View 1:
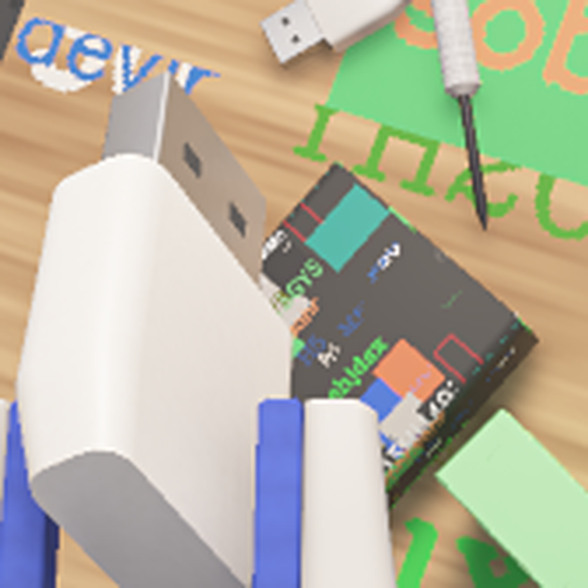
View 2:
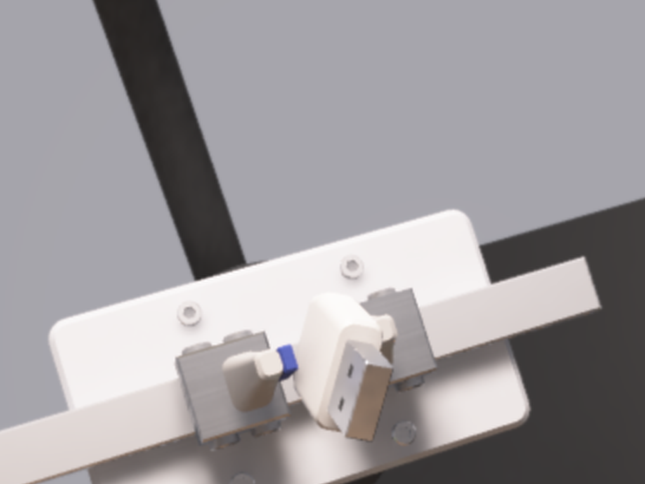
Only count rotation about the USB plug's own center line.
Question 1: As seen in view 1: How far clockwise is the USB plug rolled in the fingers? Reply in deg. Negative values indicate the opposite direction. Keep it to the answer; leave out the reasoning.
-28.6
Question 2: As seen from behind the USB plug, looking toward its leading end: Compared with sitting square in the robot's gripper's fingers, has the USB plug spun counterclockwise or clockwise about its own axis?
counterclockwise
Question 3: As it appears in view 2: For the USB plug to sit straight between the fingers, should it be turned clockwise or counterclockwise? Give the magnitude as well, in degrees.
counterclockwise, 28.6°
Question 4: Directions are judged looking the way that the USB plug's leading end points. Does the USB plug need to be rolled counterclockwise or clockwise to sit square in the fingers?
clockwise
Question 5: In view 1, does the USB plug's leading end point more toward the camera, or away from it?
away
